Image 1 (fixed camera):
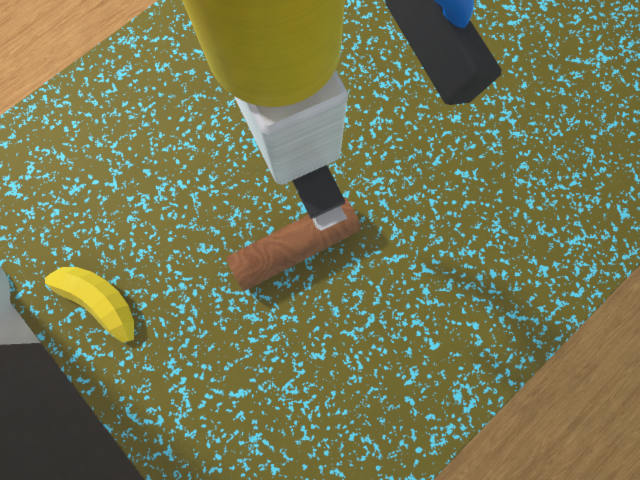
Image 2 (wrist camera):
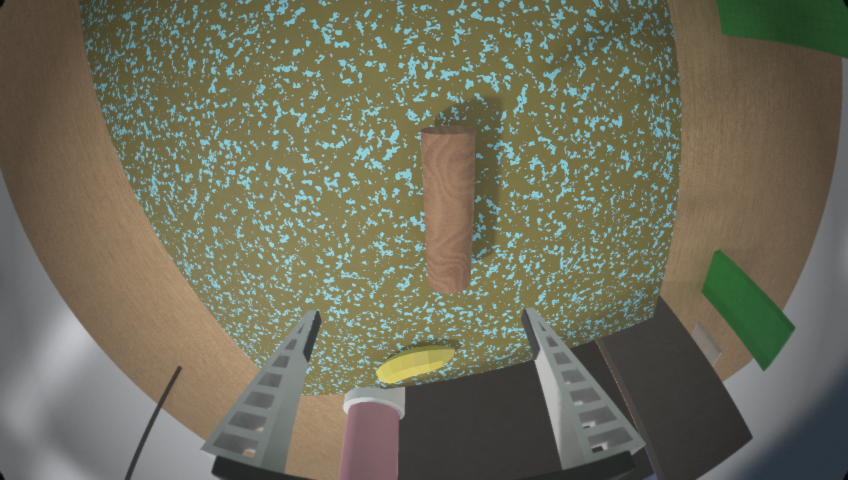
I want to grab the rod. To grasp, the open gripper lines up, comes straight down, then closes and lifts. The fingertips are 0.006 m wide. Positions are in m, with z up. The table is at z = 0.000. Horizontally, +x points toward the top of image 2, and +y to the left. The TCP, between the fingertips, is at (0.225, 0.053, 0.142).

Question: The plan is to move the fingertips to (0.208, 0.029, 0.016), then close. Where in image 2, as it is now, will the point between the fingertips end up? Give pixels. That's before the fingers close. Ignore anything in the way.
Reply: (451, 212)

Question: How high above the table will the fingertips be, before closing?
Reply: 0.016 m

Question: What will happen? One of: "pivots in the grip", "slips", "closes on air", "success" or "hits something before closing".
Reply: success
